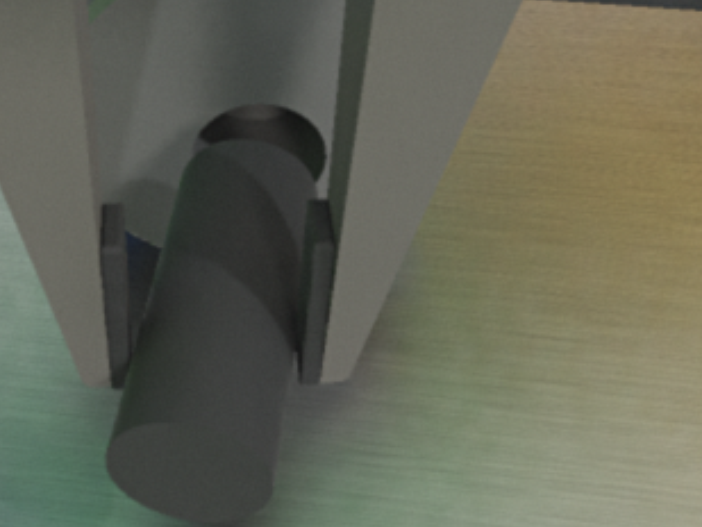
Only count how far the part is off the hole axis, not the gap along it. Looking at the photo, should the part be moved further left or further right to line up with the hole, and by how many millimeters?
Further right, 1.5 mm
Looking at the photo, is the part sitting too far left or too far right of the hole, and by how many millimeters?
Too far left, 1.5 mm
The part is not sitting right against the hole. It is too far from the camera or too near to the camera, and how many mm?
Too near to the camera, by 4.2 mm.
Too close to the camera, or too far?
Too close.
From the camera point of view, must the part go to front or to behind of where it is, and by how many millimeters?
To behind, 4.2 mm
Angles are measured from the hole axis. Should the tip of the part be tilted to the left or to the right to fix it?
The tip should be tilted to the left.
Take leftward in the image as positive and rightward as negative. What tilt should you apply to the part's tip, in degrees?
8.8°
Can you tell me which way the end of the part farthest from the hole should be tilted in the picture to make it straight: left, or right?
Right
